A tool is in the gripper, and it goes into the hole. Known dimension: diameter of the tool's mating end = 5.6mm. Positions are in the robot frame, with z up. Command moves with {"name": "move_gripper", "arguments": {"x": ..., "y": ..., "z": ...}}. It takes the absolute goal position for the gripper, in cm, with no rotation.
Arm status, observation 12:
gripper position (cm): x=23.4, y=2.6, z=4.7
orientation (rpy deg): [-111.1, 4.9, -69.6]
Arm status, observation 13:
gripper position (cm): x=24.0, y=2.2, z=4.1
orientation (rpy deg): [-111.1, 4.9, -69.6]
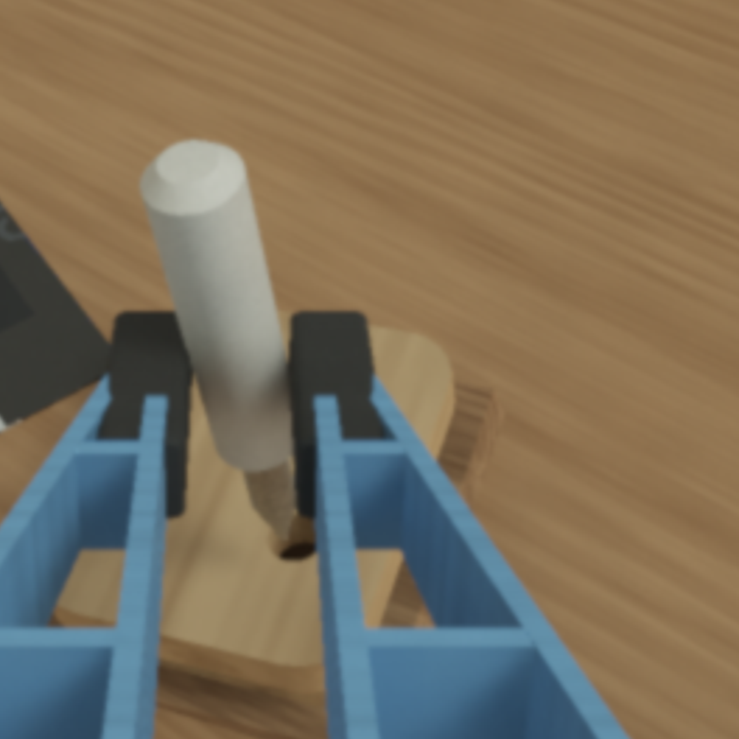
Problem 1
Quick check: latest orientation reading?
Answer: [-111.1, 4.9, -69.6]
